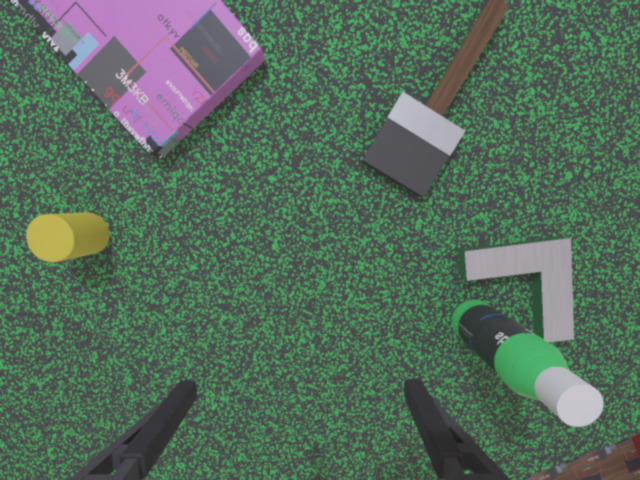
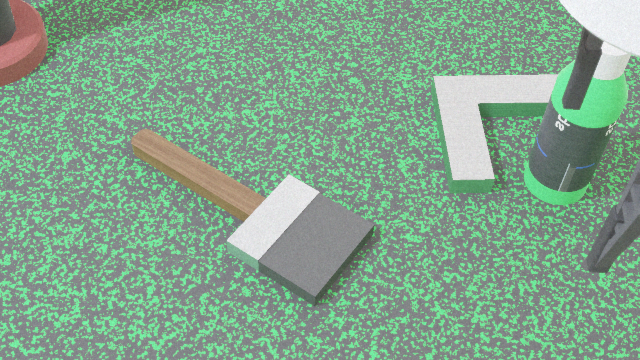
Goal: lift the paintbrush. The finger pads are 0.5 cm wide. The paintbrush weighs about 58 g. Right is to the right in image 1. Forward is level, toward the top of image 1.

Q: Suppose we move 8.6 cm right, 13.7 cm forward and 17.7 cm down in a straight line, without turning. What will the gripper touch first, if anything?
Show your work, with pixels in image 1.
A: Path of the gripper's tip: [300, 388] to [409, 127]
Height above the table: 20.3 cm to 2.6 cm
Nothing is in the way.
Answer: Nothing
